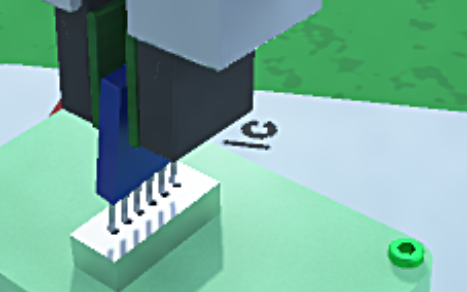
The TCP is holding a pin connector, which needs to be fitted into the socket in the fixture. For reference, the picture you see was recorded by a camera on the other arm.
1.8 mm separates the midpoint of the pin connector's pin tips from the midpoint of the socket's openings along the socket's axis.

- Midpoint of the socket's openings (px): [146, 207]
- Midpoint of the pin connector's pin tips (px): [142, 204]
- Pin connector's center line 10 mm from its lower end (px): [145, 167]
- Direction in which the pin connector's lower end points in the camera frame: [-0.09, 0.80, 0.59]
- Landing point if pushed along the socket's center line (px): [143, 212]
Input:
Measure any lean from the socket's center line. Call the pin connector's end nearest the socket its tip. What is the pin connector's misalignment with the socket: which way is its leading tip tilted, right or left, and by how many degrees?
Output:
Left, 7 degrees
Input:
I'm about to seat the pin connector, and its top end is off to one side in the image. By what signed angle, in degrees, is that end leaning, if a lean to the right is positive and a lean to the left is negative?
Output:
7°
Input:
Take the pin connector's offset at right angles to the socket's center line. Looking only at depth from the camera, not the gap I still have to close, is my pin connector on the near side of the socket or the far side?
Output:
It's on the near side.
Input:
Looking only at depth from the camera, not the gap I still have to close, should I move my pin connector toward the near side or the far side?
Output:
Toward the far side.
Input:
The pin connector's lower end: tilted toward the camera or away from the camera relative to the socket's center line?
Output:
Away
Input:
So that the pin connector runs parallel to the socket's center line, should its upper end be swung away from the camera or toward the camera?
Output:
Away
